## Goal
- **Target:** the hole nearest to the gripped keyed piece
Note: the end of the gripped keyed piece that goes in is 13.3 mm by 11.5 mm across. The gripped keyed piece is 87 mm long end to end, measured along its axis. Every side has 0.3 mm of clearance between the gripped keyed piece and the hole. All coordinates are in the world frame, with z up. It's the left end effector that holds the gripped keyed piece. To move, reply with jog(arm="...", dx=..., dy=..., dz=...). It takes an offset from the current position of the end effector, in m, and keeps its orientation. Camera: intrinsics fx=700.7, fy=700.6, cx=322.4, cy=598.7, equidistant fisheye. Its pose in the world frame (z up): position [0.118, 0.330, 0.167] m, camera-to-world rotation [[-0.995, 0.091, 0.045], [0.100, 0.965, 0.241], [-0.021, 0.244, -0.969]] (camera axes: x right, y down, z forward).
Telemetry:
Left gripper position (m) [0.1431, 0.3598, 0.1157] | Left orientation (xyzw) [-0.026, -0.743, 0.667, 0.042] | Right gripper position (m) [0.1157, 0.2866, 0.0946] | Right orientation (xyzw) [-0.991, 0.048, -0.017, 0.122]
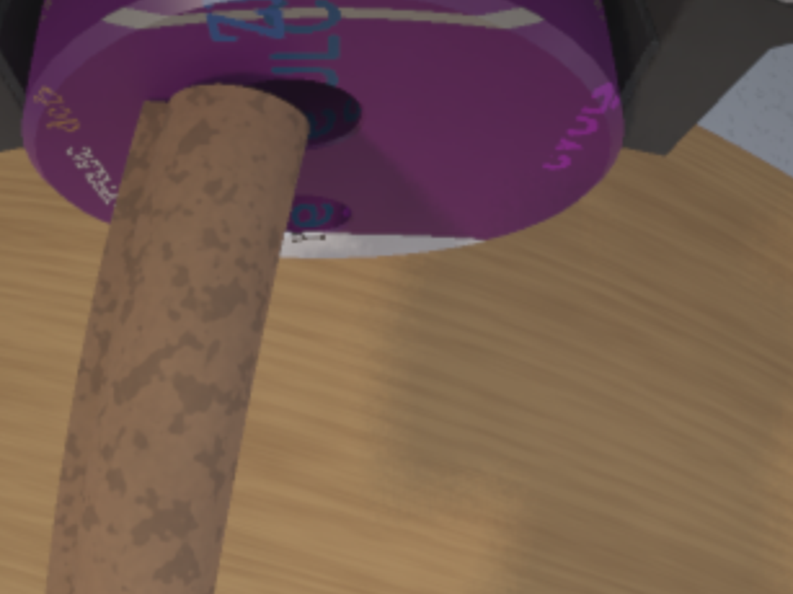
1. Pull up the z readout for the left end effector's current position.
0.1157 m

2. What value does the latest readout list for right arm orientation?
[-0.991, 0.048, -0.017, 0.122]

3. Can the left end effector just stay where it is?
jog(arm="left", dx=0.0000, dy=0.0000, dz=0.0000)
